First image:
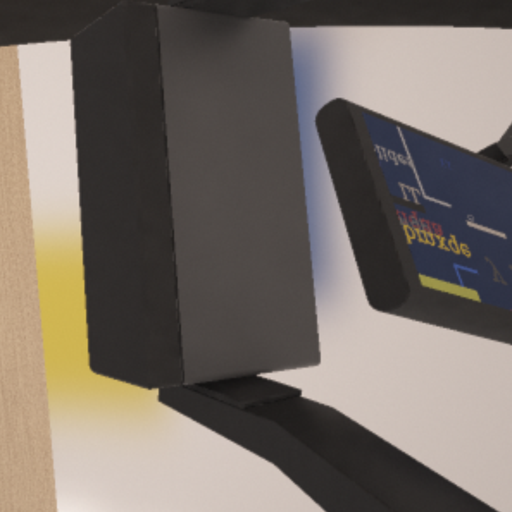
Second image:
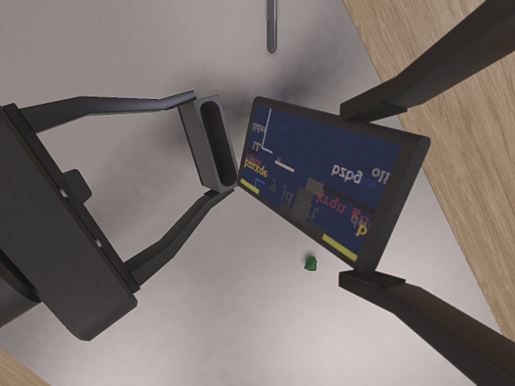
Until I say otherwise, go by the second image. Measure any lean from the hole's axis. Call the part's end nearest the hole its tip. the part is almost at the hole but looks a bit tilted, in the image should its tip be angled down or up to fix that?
its tip should be angled down.
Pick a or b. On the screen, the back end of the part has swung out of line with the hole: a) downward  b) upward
a
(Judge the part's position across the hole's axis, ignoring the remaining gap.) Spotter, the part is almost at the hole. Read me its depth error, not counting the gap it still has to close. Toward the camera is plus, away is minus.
-6 mm
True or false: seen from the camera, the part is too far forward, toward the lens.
False
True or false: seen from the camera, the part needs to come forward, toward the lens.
True
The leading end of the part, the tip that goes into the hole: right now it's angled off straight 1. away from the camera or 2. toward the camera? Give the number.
2
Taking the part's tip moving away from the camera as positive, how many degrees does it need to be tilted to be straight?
5°
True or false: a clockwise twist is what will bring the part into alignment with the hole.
False
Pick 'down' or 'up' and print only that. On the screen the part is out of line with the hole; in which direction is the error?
up
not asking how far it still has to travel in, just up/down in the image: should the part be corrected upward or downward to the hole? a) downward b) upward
a
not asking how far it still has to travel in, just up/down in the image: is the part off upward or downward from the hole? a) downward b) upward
b
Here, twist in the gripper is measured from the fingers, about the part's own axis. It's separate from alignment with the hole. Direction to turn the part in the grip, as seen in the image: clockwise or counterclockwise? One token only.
clockwise
